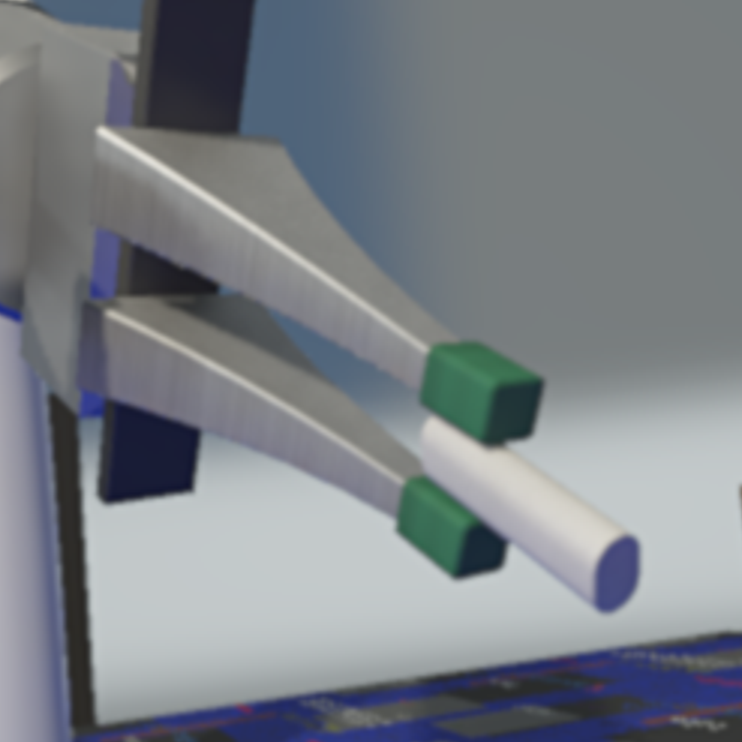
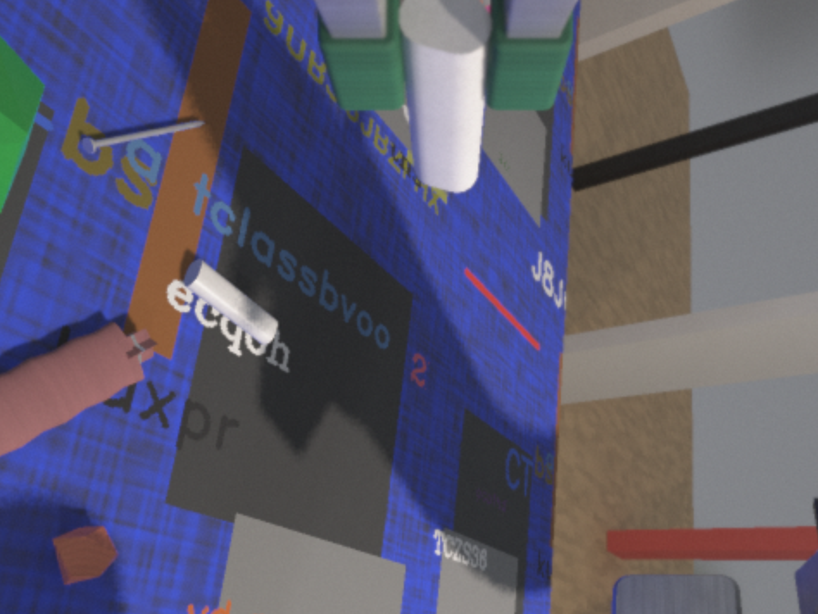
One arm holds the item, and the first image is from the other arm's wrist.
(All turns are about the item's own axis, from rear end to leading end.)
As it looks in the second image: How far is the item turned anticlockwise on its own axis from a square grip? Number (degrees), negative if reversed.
-16

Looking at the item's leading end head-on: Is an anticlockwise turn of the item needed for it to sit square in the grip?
no

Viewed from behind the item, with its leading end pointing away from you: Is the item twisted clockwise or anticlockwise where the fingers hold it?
clockwise

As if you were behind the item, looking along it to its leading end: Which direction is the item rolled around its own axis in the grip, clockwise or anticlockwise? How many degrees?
clockwise, 16°
